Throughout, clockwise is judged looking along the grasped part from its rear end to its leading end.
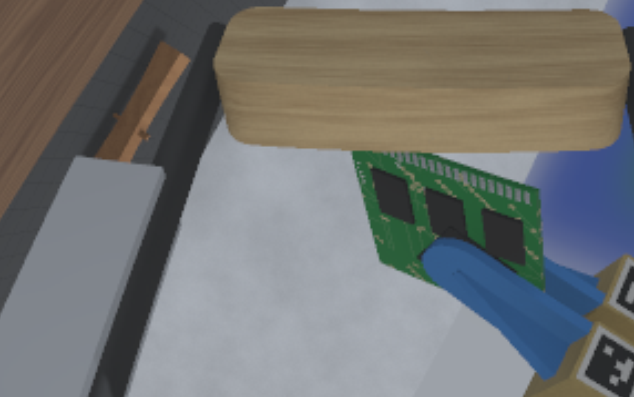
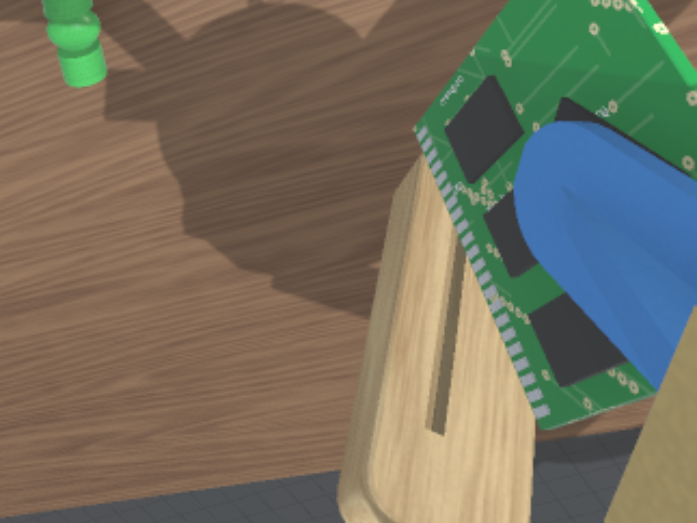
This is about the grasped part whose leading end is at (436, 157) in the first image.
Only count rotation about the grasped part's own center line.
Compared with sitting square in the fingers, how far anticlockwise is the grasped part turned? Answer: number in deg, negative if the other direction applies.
4.9
